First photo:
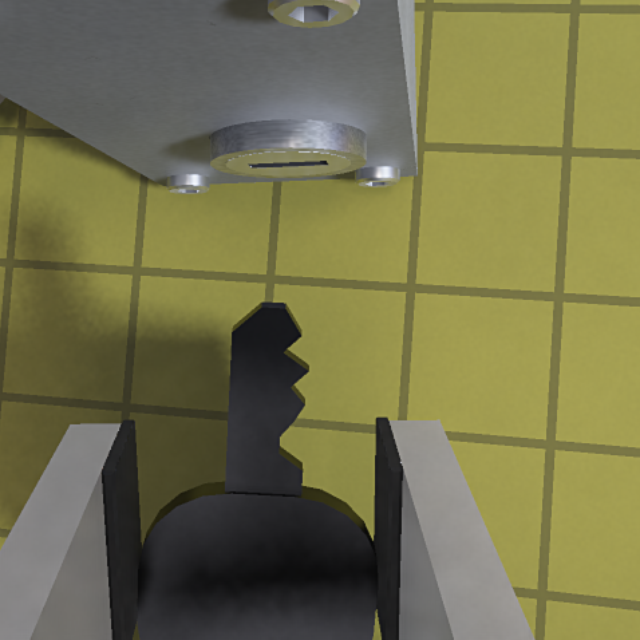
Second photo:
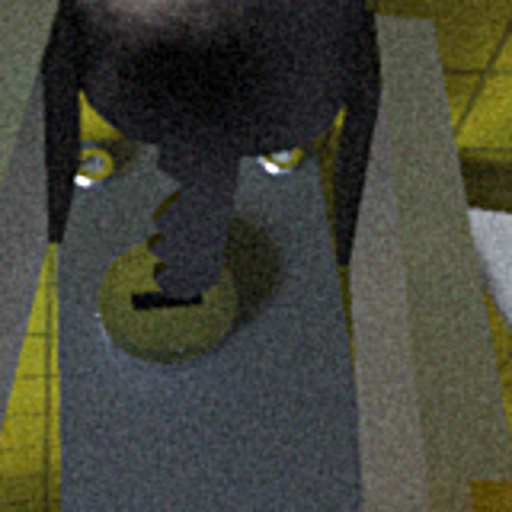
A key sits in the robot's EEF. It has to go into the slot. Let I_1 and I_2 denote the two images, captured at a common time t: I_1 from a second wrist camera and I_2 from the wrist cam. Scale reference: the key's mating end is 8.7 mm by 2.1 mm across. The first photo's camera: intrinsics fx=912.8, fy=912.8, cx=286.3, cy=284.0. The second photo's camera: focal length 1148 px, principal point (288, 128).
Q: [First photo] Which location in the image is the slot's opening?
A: (288, 164)
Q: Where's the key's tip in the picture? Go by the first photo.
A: (273, 305)
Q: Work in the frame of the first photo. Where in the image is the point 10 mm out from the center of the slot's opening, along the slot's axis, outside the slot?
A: (289, 248)
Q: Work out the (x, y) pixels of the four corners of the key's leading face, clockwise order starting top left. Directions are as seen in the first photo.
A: (262, 301), (286, 303), (285, 308), (261, 307)
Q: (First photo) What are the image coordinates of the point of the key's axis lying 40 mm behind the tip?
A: (255, 623)
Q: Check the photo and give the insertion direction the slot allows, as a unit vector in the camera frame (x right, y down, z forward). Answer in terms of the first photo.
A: [-0.01, -1.00, 0.06]
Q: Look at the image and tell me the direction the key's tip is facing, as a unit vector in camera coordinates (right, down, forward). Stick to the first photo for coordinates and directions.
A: [0.06, -0.96, -0.26]
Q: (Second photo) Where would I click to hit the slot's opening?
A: (167, 299)
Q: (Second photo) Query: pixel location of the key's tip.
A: (178, 292)
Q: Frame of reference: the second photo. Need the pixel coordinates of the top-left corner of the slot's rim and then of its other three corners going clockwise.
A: (131, 293), (201, 287), (203, 305), (132, 311)
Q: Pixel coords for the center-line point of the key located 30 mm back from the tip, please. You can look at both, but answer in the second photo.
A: (210, 82)
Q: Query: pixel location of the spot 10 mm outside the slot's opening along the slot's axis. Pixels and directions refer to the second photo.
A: (167, 263)
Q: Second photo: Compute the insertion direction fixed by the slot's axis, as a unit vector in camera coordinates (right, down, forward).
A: [-0.09, 0.57, 0.82]
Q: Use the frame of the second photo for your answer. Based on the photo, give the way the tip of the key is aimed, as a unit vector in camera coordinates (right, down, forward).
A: [-0.17, 0.80, 0.58]
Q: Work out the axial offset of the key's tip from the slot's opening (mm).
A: 16.9 mm
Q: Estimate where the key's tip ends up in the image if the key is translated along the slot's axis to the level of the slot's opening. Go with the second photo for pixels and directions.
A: (175, 351)
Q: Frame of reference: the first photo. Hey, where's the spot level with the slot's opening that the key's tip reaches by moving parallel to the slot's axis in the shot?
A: (272, 151)
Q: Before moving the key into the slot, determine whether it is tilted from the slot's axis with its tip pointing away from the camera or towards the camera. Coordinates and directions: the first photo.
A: Towards
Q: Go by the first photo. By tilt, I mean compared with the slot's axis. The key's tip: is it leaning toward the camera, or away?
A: toward
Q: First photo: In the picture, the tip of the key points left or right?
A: right
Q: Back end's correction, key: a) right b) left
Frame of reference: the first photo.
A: a
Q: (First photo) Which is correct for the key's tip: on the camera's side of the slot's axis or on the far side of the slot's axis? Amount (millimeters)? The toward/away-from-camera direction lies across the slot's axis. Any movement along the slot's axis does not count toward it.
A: Camera's side, 7.3 mm
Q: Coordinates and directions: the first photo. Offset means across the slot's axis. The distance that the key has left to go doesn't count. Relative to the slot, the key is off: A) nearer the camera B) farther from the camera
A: A
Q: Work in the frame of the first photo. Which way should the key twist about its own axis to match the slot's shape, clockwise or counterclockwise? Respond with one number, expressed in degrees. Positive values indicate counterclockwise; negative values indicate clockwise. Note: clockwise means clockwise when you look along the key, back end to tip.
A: +10
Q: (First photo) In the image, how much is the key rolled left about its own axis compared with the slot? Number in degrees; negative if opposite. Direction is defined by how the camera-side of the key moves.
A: -10
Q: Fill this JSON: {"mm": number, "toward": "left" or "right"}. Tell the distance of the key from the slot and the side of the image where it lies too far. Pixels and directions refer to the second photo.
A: {"mm": 1.3, "toward": "right"}
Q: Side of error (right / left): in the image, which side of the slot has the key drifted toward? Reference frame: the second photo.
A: Right
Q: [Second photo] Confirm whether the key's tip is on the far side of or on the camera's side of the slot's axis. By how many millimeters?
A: Camera's side, 7.4 mm
